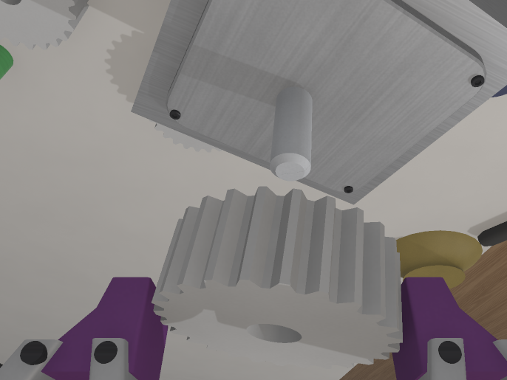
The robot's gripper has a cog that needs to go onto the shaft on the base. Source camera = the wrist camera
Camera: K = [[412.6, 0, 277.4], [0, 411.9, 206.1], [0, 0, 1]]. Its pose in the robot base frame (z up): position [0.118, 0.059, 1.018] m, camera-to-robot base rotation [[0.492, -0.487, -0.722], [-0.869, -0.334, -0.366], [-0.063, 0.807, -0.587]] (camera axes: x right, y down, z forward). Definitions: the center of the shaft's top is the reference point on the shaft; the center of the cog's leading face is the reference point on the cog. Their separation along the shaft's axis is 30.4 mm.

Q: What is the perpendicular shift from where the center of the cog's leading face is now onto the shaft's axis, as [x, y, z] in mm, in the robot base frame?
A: [-0.2, 0.0, 0.0]

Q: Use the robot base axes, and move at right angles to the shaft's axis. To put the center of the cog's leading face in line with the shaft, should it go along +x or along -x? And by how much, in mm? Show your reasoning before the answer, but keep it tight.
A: Move right ≈ -0.1 mm, along [0.48, -0.88, 0.00]
Move to the far side ≈ 0.2 mm, along [-0.88, -0.48, 0.00]
x: -0.1 × 0.48 + 0.2 × -0.88 = -0.2 mm
=> 0.2 mm -x

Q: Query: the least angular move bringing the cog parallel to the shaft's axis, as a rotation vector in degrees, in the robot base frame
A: [3, 3, 0]

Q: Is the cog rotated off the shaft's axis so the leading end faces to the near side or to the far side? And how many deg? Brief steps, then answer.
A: If it were straight, the cog would be seen about 61° from end-on
It's seen about 62° from end-on
Its tail end leans 62 - 61 = 1° to the far side, so its leading end points to the near side
=> 1 degree to the near side

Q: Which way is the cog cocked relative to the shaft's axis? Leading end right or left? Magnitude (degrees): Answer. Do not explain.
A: 4 degrees right

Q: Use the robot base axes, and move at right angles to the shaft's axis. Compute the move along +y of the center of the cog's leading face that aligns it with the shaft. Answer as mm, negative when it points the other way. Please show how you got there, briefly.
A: Move right ≈ -0.1 mm, along [0.48, -0.88, 0.00]
Move to the far side ≈ 0.2 mm, along [-0.88, -0.48, 0.00]
y: -0.1 × -0.88 + 0.2 × -0.48 = 0.0 mm
=> 0.0

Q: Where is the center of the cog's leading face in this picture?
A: (285, 254)

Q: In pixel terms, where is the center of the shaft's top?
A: (289, 171)

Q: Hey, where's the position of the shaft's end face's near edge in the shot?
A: (290, 162)

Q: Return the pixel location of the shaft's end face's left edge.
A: (275, 171)

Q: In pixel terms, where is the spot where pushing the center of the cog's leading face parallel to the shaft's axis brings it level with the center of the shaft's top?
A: (290, 171)
